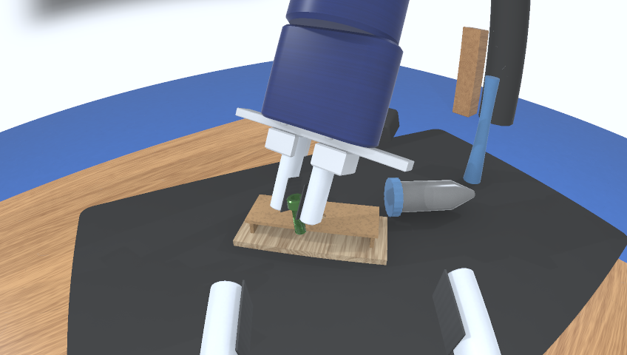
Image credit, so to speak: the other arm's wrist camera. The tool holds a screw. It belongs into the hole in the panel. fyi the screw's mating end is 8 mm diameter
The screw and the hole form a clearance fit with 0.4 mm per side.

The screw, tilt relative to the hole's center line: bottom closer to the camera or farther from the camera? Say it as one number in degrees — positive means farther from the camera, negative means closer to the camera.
-3
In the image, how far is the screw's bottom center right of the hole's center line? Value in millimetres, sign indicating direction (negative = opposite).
-14.2
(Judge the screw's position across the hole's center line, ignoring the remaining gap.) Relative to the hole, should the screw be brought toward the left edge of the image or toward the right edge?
It should be brought toward the right edge.
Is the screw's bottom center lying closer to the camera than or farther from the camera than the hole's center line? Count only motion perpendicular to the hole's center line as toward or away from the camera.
Closer
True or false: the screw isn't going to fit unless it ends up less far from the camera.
False
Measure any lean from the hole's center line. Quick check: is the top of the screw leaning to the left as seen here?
Yes.
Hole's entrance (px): (320, 215)
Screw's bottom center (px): (300, 231)
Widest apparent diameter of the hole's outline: 12 px
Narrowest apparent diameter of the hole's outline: 7 px
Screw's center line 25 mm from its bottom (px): (296, 201)
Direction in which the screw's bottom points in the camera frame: [0.10, 0.89, 0.44]
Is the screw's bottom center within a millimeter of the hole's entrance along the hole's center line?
Yes
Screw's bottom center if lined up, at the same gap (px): (320, 215)
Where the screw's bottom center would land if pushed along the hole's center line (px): (300, 232)
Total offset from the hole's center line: 24.6 mm
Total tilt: 7 degrees
